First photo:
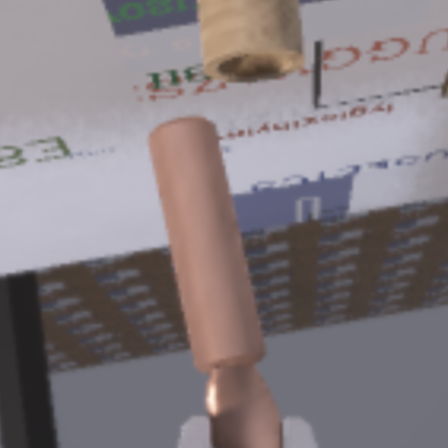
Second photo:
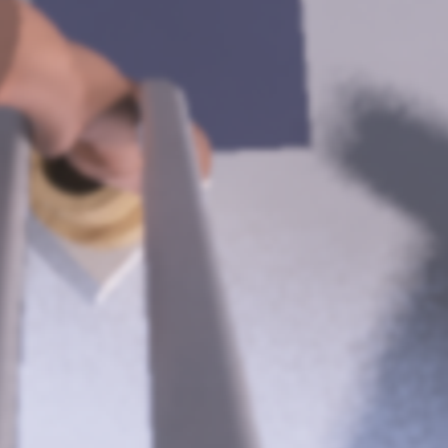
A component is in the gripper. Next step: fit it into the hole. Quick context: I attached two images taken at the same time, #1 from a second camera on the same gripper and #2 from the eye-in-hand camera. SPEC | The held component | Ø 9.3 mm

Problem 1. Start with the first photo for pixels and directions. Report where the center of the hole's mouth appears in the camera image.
(254, 66)
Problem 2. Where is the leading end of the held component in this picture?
(180, 126)
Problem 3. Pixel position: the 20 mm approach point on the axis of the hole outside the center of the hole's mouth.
(267, 210)
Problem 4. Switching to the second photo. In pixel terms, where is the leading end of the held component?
(169, 160)
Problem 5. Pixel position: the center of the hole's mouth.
(77, 150)
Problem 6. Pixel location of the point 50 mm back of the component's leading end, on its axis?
(61, 100)
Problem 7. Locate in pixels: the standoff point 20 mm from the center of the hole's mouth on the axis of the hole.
(58, 127)
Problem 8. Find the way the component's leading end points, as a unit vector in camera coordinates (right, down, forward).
[0.22, 0.26, 0.94]
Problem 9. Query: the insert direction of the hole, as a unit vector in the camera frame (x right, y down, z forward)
[0.10, 0.28, 0.95]
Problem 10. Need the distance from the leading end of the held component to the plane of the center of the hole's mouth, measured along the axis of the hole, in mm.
8.0 mm
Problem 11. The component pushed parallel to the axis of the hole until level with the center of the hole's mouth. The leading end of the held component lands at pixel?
(172, 168)
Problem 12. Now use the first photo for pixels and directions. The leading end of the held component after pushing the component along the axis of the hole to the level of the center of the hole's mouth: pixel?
(175, 68)
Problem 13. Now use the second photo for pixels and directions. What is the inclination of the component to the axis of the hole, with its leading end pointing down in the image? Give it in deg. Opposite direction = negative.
-1
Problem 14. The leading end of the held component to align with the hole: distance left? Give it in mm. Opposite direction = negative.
10.6
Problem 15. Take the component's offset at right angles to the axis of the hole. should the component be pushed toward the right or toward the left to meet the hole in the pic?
toward the left
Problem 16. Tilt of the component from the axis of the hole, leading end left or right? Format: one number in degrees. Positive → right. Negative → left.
7
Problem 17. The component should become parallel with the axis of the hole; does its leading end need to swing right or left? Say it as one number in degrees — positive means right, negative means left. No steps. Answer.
-7
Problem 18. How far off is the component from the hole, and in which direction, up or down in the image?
2.1 mm down
